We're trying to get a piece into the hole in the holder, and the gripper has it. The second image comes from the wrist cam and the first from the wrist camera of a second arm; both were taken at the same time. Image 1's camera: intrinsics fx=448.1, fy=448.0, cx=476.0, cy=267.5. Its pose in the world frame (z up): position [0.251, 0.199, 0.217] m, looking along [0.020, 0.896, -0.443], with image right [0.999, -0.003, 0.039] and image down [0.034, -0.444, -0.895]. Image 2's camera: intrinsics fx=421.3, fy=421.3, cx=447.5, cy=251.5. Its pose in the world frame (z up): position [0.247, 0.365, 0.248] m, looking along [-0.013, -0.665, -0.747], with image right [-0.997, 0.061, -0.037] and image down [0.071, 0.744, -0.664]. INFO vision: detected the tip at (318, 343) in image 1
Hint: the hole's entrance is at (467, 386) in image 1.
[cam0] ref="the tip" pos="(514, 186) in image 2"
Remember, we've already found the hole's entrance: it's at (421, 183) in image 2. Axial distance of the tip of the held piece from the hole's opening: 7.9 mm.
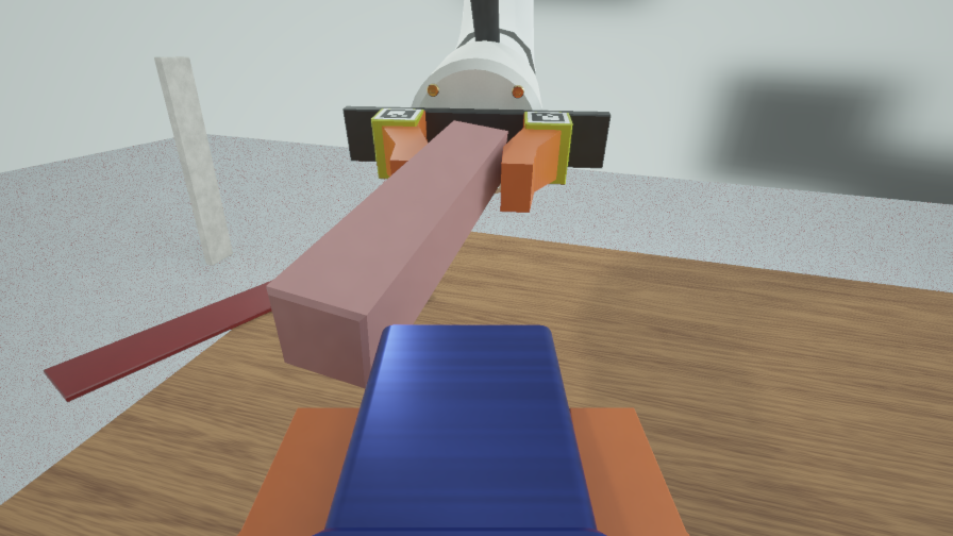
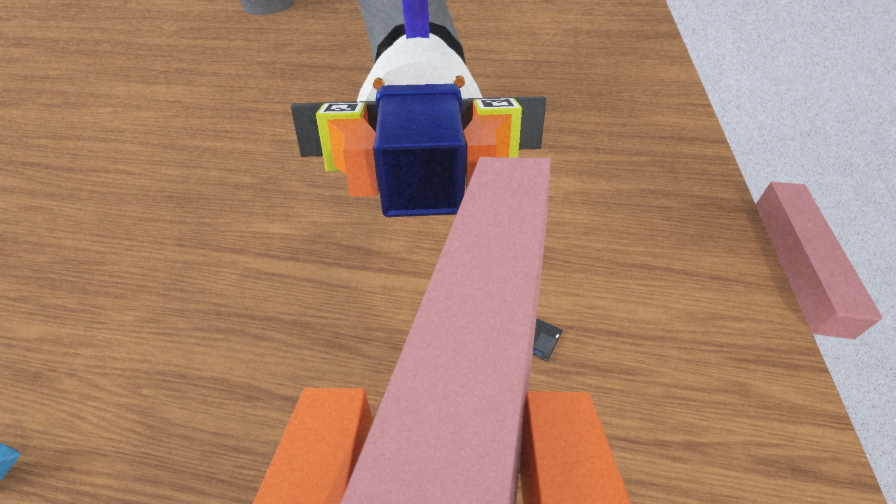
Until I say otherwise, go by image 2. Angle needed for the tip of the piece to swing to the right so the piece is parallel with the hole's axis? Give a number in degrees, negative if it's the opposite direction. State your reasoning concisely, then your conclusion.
Tip at (514, 186)
50 mm back along its center line: (486, 305)
If it were straight, that would be at (554, 323)
The difference has a component of 65.3 px to the left
At about 4.73 px/mm, that's 65.3 / 4.73 = 13.8 mm
Its back end leans asin(13.8 / 50) = 16° that way, so its tip points to the right
So: -16
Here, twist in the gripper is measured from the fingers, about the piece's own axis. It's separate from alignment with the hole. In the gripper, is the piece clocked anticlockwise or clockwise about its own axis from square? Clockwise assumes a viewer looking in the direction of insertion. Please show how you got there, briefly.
Across its tip, its midline runs from (485, 185) to (545, 187)
Square in the fingers, that would run from (485, 183) to (545, 190)
So it's rolled about 5° anticlockwise
So: Anticlockwise
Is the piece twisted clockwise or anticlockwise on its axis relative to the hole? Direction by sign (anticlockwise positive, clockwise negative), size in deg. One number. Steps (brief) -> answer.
Across its tip, its midline runs from (485, 185) to (545, 187)
Matched to the hole, that would run from (485, 182) to (545, 190)
So it's rolled about 6° anticlockwise
So: 6
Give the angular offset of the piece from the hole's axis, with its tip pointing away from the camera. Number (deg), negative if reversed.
8
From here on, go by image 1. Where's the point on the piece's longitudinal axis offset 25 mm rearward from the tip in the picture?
(380, 269)
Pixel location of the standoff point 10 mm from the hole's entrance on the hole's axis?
(468, 349)
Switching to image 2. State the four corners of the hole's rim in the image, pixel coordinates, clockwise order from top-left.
(381, 152), (458, 150), (457, 210), (389, 212)
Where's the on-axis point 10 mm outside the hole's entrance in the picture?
(422, 202)
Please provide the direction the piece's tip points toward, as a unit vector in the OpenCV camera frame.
[0.24, -0.62, 0.75]
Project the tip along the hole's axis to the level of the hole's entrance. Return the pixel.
(510, 171)
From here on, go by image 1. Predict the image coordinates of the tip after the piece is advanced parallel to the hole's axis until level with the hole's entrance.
(304, 373)
